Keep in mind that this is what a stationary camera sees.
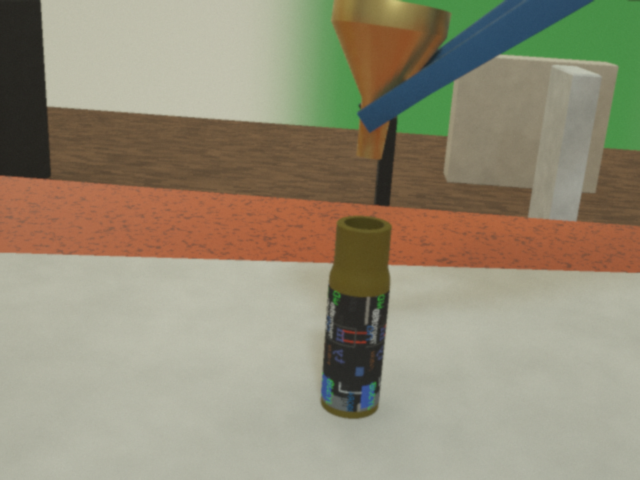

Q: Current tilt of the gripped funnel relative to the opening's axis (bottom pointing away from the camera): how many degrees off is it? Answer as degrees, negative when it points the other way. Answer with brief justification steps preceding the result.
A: If it were straight, the gripped funnel would be seen about 78° from end-on
It's seen about 83° from end-on
Its top leans 83 - 78 = 5° away from the camera, so its bottom points towards the camera
Final answer: -5

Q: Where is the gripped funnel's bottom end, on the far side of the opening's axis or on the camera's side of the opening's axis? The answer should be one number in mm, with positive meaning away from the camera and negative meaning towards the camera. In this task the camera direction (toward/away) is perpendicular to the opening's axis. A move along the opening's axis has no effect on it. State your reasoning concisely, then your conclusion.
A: Bottom at [368, 156], opening at [364, 223]
Gap along the axis ≈ 30.0 mm
Pushed straight in, it lands at [363, 221]
Its miss has a component of 2.2 px away from the camera
Scale that way ≈ 0.64 px/mm
Offset = 2.2 / 0.64 = 3.4 mm
Final answer: 3.4

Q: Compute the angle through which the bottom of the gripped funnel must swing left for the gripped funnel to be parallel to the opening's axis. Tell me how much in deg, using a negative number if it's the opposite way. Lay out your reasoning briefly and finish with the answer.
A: Bottom at [368, 156]
50 mm back along its center line: [386, 41]
If it were straight, that would be at [378, 40]
The difference has a component of 8.9 px right
At about 2.35 px/mm, that's 8.9 / 2.35 = 3.8 mm
Its top leans asin(3.8 / 50) = 4° that way, so its bottom points left
Final answer: -4
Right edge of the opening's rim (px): [384, 225]
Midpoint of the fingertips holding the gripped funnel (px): [363, 118]
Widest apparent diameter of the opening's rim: 41 px
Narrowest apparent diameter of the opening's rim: 12 px
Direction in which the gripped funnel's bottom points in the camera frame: [-0.14, 0.96, 0.24]
